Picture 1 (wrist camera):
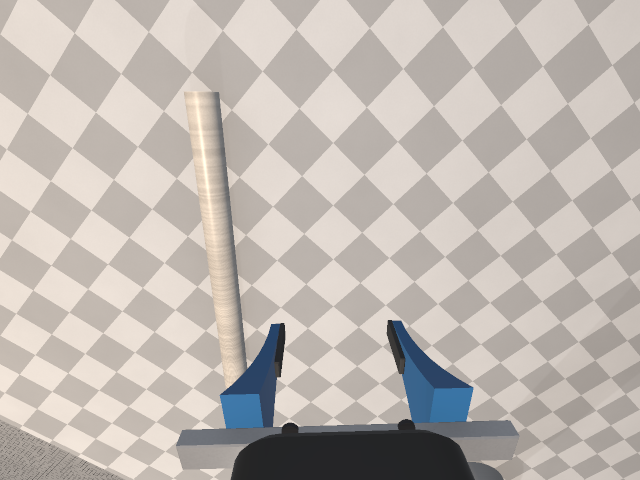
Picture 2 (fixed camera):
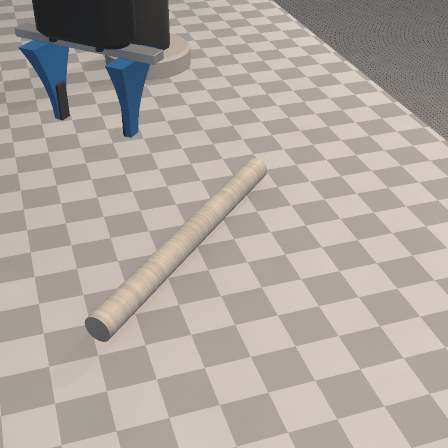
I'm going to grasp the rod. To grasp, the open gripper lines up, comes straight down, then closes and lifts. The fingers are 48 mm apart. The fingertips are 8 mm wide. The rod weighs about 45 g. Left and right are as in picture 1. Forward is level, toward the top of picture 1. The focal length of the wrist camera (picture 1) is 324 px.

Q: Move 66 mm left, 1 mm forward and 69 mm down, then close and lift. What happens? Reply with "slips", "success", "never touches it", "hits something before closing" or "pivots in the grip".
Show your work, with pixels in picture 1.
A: Open fingertips: [193, 262] and [266, 260]
Their height above the table: 5 mm
Way in: clear.
The fingers overlap it by 13 mm from their tips.
Width at the pads: 17 mm
Once gripped, the pads press on it head-on.
Weight: about 45 g
Center of mass: [222, 264], 1 mm horizontally from the middle of where it's gripped
The pads can hold that.
Answer: success
